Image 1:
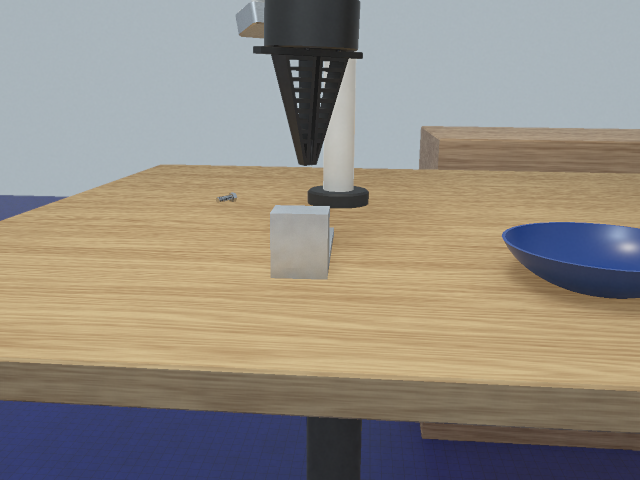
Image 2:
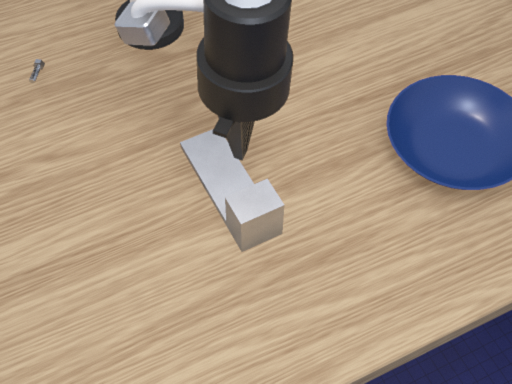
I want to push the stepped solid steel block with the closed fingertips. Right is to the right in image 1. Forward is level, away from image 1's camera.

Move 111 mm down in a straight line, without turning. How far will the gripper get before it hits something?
About 71 mm
